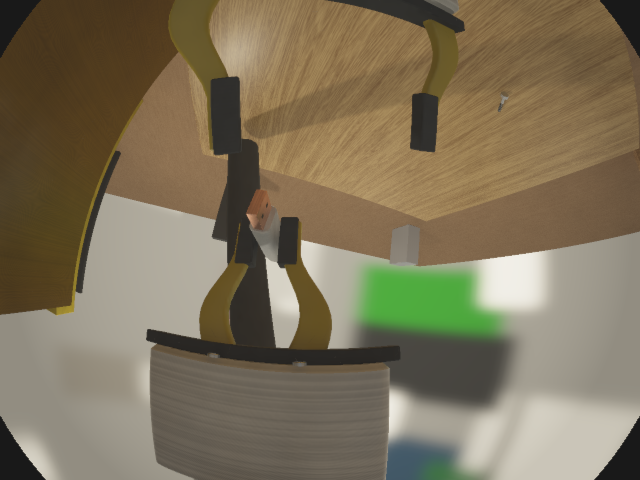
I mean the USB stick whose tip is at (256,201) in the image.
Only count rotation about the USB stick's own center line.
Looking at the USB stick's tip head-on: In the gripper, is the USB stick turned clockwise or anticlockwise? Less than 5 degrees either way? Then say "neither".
Clockwise
